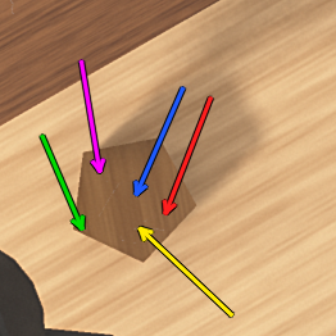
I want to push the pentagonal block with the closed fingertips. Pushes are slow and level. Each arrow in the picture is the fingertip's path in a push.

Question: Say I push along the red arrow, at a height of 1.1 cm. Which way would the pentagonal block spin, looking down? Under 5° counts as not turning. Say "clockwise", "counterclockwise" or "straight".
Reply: clockwise

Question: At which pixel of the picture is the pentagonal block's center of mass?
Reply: [132, 196]

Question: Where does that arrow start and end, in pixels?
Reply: From [210, 98] to [165, 212]
